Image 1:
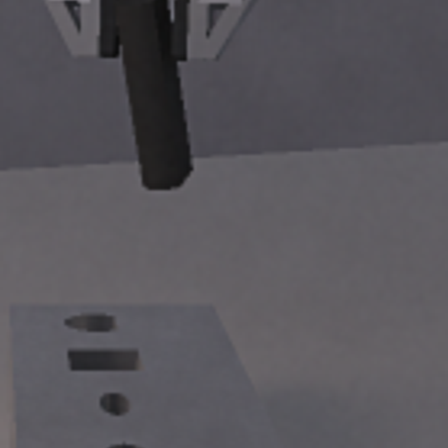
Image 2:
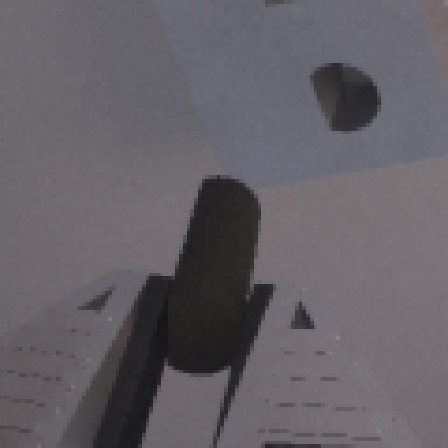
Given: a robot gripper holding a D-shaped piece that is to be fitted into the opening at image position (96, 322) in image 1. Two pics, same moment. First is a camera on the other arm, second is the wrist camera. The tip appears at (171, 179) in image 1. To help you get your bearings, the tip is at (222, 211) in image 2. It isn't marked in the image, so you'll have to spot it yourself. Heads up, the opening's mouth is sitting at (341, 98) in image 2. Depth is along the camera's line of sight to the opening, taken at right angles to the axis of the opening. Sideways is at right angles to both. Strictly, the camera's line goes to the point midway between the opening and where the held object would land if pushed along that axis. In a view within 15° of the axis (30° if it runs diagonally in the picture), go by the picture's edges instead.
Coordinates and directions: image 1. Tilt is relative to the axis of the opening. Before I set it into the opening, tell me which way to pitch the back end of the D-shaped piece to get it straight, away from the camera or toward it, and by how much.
Away from the camera by 8°

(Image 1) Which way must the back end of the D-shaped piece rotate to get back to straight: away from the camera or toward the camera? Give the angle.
Away from the camera, 8°

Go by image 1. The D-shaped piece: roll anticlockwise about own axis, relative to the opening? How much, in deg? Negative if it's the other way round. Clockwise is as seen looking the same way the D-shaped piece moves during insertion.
-22

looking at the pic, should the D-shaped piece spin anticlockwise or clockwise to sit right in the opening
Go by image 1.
anticlockwise

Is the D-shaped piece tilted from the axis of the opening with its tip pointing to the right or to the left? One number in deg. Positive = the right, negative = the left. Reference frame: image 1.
12

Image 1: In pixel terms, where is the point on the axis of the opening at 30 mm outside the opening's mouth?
(103, 139)

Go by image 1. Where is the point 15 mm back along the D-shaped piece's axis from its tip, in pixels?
(157, 87)

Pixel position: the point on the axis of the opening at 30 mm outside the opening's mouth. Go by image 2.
(296, 227)

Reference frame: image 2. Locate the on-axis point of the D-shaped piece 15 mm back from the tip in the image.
(209, 269)

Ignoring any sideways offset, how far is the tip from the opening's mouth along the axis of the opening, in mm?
23.6 mm

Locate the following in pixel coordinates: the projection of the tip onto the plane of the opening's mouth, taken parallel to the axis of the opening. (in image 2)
(267, 114)

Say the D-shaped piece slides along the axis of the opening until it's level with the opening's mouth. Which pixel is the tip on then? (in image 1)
(162, 322)
